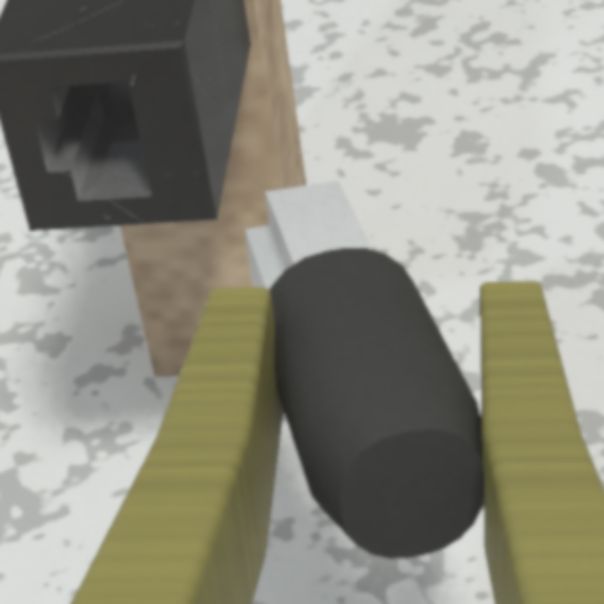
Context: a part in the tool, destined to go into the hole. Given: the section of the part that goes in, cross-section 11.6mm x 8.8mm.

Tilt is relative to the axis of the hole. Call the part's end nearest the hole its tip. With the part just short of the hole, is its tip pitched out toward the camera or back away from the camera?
Back away from the camera
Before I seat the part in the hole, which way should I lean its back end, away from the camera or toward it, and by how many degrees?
Away from the camera, by 12 degrees.
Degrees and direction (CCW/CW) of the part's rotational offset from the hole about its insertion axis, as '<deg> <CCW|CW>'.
2 CW
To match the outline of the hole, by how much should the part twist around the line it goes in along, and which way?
Anticlockwise, 2°.
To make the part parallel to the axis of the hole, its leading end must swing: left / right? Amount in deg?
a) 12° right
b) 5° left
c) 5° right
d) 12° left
a
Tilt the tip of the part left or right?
Right
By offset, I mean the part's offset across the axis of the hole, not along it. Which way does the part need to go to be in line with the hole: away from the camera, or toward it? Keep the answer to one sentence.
It needs to go toward the camera.
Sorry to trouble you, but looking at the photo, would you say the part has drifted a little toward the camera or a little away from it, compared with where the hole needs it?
away
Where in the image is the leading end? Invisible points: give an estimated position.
(307, 243)
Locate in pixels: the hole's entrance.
(102, 142)
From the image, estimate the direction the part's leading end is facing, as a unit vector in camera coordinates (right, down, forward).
[-0.19, -0.50, 0.85]
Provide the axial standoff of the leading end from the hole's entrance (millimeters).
4.3
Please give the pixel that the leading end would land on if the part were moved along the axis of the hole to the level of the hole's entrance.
(310, 216)
